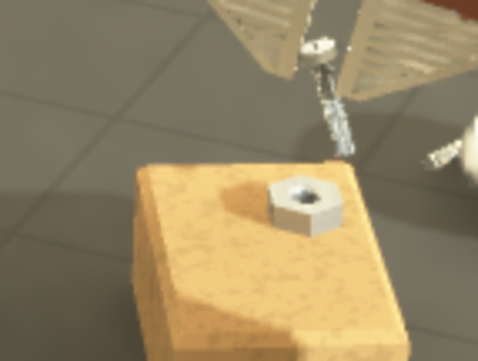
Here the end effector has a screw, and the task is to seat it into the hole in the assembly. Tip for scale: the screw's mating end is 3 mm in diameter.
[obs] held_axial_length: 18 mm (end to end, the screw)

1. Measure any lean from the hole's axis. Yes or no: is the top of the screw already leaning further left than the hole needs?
yes

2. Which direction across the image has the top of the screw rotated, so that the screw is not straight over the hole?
Left

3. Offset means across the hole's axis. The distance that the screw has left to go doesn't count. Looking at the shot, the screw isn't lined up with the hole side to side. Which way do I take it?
Left

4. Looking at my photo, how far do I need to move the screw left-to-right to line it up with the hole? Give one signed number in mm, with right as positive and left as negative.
-5.7 mm

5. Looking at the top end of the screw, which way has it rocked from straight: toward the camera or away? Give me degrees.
Away from the camera, 6.9°

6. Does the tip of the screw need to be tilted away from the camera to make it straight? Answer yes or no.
yes

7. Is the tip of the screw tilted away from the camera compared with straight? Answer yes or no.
no
